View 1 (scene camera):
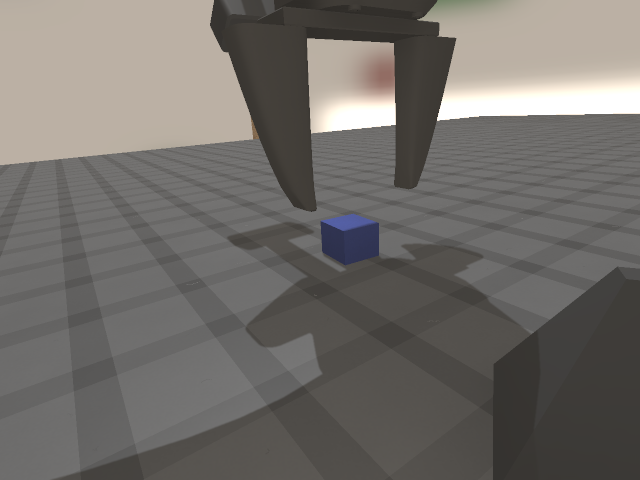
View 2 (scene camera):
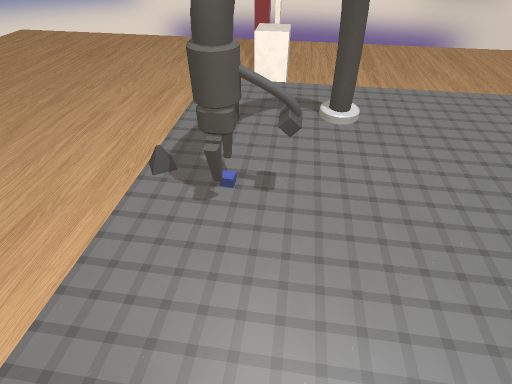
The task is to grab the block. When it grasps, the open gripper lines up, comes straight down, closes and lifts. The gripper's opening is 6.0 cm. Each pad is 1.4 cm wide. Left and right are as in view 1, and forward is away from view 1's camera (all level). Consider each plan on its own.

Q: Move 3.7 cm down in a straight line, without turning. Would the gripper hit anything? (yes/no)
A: yes

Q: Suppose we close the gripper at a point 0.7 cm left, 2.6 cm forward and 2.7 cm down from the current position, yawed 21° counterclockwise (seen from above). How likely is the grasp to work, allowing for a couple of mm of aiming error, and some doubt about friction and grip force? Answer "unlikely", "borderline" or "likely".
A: unlikely

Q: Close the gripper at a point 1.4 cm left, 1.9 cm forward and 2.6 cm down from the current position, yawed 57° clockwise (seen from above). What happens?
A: It slips out as the fingers close.

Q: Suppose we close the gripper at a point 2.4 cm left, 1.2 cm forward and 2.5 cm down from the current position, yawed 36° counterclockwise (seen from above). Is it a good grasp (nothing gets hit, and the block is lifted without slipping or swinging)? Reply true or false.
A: false

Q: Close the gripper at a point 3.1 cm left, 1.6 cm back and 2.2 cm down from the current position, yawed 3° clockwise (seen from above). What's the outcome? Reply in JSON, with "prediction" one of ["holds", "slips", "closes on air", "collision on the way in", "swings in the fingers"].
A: {"prediction": "collision on the way in"}

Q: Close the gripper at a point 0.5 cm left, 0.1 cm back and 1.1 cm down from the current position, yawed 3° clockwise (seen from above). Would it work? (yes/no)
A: no

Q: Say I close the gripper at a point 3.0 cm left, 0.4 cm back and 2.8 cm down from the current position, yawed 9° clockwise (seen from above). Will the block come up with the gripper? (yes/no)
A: no

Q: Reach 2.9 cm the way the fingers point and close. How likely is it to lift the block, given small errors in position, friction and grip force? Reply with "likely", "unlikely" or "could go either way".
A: likely

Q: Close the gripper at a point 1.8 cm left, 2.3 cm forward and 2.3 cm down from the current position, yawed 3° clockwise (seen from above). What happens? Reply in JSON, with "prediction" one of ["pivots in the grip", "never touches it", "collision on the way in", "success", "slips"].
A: {"prediction": "never touches it"}
